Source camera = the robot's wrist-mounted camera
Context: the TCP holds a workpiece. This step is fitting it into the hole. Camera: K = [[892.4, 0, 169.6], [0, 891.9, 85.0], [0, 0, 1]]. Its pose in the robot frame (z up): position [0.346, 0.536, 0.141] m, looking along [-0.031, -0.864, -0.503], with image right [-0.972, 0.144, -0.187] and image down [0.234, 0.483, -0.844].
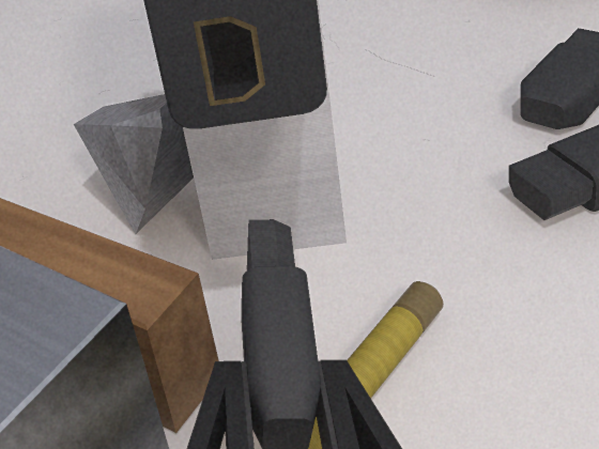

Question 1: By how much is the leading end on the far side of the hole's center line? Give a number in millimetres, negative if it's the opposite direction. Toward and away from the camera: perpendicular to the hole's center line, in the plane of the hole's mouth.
37.8
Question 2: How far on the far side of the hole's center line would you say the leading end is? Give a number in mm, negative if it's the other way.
37.8
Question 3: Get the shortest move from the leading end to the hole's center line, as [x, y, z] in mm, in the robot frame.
[1.0, -0.2, 38.0]
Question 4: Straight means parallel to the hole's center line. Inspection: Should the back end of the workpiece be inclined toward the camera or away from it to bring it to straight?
The back end should be inclined 10.4° toward the camera.
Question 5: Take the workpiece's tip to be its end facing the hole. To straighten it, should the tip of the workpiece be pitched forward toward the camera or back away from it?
The tip should be pitched back away from the camera.
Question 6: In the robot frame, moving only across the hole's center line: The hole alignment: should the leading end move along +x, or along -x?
+x
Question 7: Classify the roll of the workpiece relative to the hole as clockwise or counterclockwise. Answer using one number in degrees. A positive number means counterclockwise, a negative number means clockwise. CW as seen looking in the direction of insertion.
-9.1
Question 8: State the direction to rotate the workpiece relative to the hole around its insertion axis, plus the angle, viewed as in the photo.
counterclockwise, 9.1°
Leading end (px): (268, 243)
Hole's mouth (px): (231, 60)
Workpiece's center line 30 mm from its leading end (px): (282, 391)
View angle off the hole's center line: 29.6 degrees
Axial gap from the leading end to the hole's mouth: 3.0 mm
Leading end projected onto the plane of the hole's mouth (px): (267, 232)
